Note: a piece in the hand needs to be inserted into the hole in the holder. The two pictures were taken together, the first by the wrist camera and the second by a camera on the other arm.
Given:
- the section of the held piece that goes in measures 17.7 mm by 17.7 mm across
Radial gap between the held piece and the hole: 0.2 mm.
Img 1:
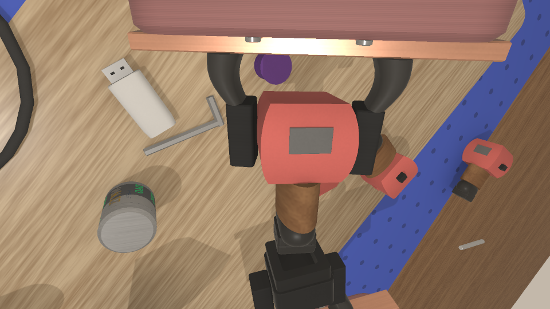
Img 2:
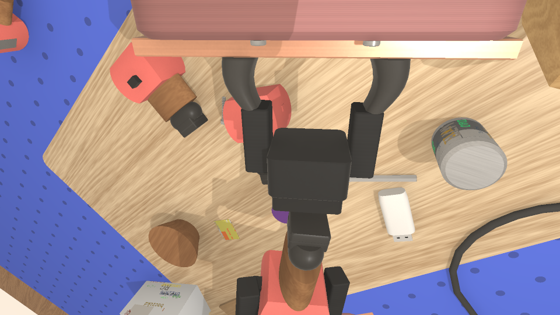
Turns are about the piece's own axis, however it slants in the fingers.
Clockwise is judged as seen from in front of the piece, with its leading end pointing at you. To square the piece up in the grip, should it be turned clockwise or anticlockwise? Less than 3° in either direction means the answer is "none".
anticlockwise
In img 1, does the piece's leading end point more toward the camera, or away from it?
away
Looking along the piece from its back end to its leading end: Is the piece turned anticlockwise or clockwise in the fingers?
anticlockwise
